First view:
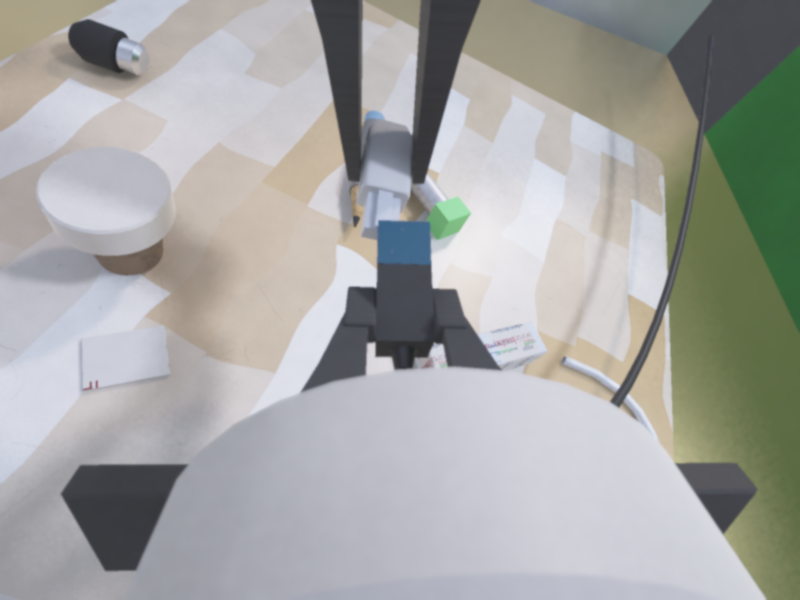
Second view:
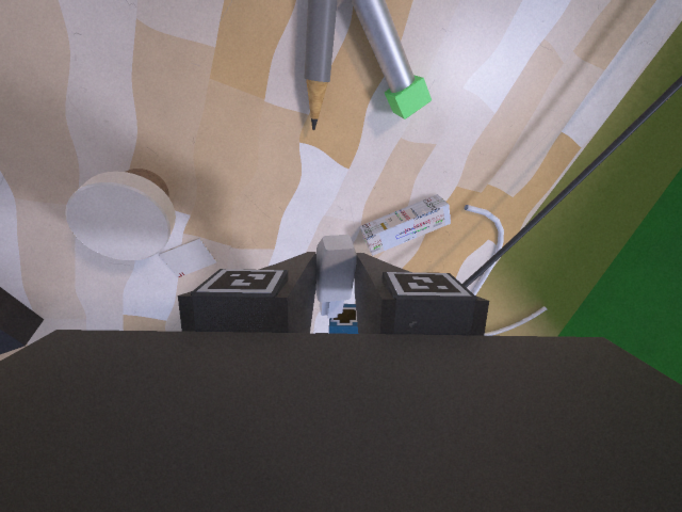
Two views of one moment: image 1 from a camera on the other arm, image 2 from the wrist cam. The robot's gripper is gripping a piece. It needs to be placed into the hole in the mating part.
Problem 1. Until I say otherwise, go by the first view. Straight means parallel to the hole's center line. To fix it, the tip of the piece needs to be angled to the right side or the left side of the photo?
It needs to be angled to the right side.
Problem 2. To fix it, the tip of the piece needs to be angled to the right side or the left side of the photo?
It needs to be angled to the right side.
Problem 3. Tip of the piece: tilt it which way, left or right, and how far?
4° to the right
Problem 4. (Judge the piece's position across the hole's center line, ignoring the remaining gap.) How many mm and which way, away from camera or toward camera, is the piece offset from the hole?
2 mm away from the camera.
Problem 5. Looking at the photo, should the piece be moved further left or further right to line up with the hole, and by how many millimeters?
Further right, 8 mm
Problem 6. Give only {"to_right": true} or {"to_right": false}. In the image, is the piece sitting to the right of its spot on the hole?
{"to_right": false}
